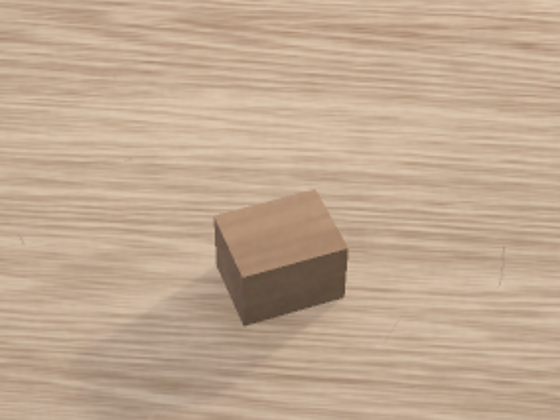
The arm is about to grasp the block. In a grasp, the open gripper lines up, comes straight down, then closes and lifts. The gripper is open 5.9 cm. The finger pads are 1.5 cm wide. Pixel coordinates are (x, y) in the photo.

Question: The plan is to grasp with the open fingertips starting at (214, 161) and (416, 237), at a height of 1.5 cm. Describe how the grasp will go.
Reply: A finger catches its edge, and pushes it aside.
